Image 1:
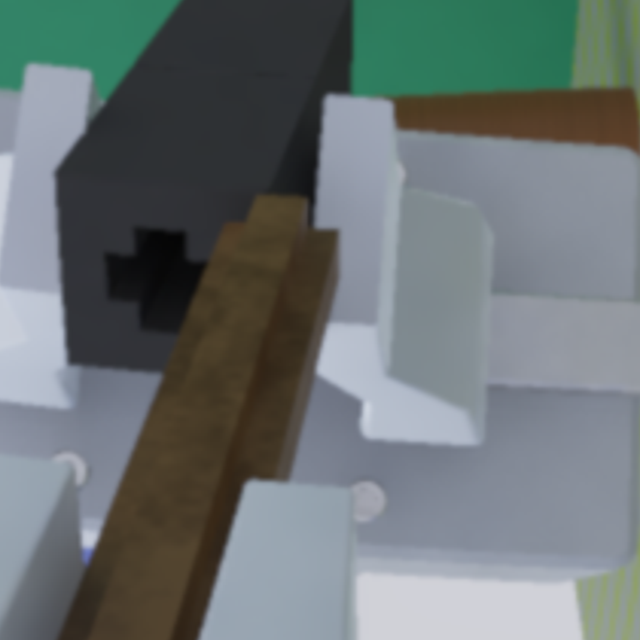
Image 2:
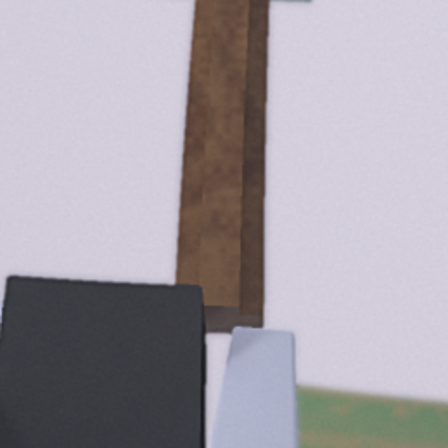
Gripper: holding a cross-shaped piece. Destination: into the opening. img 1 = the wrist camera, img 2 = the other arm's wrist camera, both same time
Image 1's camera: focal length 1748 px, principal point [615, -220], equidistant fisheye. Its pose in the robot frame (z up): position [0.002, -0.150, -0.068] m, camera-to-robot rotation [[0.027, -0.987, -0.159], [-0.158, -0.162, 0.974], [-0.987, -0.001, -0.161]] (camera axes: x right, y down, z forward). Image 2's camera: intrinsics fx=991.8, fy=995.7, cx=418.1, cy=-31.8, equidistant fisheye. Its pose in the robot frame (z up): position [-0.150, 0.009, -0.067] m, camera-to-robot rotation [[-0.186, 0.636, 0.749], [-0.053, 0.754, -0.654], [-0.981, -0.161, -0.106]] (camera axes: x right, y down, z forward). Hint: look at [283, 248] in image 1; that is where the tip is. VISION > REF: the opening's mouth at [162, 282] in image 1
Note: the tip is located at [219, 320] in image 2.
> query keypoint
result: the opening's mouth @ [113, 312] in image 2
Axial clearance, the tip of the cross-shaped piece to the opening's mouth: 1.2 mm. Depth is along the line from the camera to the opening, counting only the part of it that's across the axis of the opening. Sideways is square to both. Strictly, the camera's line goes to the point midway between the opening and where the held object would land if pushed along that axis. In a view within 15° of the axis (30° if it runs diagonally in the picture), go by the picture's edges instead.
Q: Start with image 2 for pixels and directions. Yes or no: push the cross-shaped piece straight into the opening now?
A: No. Move the cross-shaped piece 1.0 cm to the left and 0.4 cm toward the viewer. Then push it straight in.
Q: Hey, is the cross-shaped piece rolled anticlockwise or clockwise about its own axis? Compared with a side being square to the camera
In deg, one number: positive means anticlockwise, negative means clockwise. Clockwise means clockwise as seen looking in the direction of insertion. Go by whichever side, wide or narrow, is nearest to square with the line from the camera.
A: -1
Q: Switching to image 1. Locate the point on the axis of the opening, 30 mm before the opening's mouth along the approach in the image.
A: [67, 475]
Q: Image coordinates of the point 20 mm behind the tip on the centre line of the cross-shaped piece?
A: [242, 373]
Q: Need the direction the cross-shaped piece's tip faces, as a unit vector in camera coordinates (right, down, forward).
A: [-0.04, -0.18, 0.98]
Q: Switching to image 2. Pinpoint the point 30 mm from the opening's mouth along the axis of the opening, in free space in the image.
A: [136, 54]
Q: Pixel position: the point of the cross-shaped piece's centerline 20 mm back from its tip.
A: [225, 145]
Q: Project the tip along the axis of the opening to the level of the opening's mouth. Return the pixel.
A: [219, 331]
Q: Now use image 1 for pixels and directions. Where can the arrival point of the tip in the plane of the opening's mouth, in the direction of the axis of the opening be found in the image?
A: [285, 242]
